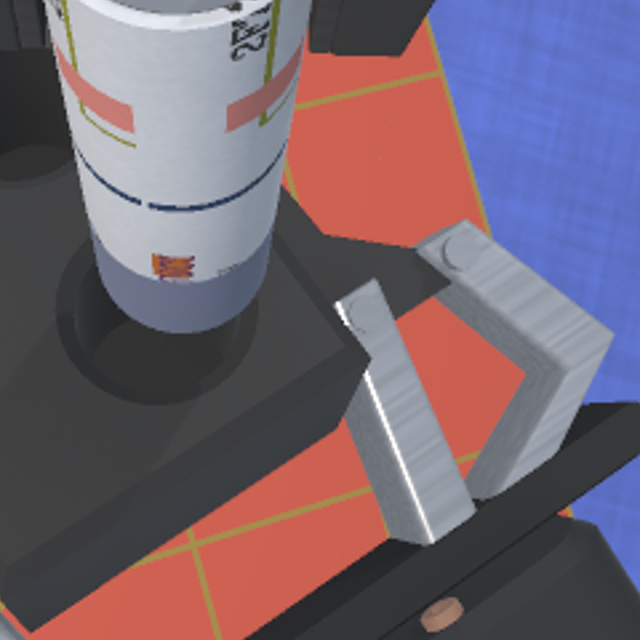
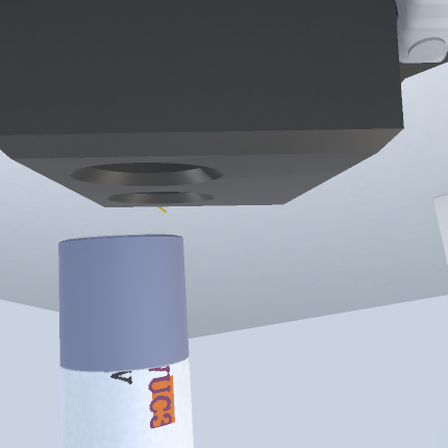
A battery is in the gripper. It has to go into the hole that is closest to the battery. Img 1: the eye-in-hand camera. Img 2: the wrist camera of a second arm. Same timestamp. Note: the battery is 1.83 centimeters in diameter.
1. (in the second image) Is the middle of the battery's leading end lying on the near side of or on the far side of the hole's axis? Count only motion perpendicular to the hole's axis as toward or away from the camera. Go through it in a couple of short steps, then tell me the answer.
The second image: tip at (121, 238), hole at (147, 176)
The first image: tip at (182, 251), hole at (156, 306)
Let g be the gap along the axis, d the offset away from the second image's camera, and s the offset to the right in the second image
s ≈ -3.8 mm
In the second image it looks 9.2 mm out along the axis: 0.99 g + 0.15 d = 9.2
In the first image it looks 5.8 mm out along the axis: 0.33 g + 0.85 d - 0.41 s = 5.8
Solving: g = 9.1 mm, d = 1.5 mm
So: Far side
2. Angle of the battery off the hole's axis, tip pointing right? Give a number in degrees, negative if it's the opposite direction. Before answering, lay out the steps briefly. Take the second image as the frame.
Tip at (121, 238)
20 mm back along its center line: (126, 379)
If it were straight, that would be at (121, 378)
The difference has a component of 4.9 px right
At about 7.04 px/mm, that's 4.9 / 7.04 = 0.7 mm
Its rear end leans asin(0.7 / 20) = 2° that way, so its tip points left
So: -2
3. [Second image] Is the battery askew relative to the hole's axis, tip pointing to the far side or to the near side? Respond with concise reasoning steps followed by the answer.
If it were straight, the battery would be seen about 88° from end-on
It's seen about 87° from end-on
Its rear end leans 88 - 87 = 1° to the near side, so its tip points to the far side
So: Far side
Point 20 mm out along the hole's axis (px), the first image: (156, 238)
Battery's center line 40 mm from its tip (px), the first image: (179, 81)
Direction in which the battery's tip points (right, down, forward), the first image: [0.02, 0.36, 0.93]
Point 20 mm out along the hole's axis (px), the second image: (147, 313)
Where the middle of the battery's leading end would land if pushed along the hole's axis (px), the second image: (121, 177)
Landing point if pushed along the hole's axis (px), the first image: (181, 281)
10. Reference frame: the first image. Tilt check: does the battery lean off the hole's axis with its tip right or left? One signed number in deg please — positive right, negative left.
+1
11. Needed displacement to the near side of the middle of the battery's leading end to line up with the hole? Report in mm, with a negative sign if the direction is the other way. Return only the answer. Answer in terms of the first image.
+3.0
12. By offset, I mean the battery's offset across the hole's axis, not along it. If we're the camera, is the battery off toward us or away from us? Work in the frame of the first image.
away from us
